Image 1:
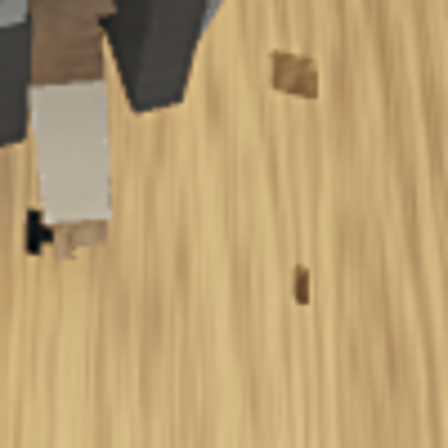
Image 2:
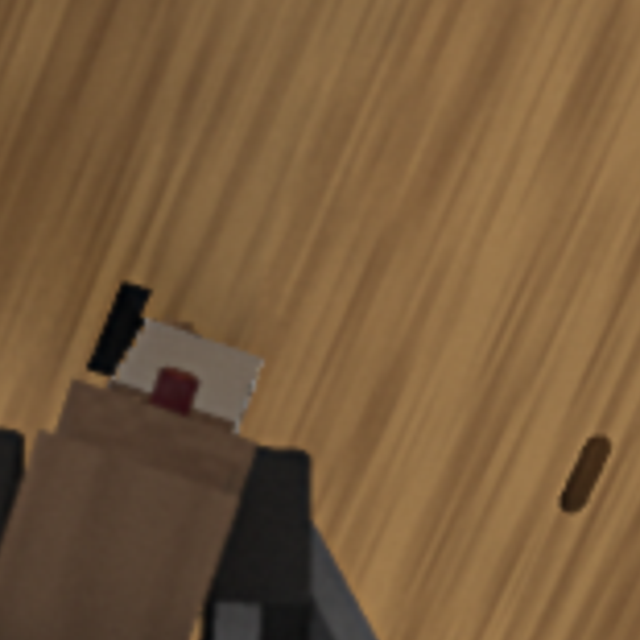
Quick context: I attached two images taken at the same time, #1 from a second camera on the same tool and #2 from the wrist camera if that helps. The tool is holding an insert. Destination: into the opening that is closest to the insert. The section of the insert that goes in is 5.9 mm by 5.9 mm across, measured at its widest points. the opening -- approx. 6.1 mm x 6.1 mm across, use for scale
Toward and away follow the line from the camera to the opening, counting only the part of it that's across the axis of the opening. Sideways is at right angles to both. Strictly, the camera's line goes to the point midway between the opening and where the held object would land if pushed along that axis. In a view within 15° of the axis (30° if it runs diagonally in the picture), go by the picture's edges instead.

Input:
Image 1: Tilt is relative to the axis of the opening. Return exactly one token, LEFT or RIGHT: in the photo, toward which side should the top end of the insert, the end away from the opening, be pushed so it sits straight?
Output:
RIGHT

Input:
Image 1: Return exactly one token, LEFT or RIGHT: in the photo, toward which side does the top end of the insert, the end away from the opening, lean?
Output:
LEFT

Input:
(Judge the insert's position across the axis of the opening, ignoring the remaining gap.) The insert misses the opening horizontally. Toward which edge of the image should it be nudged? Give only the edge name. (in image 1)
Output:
left
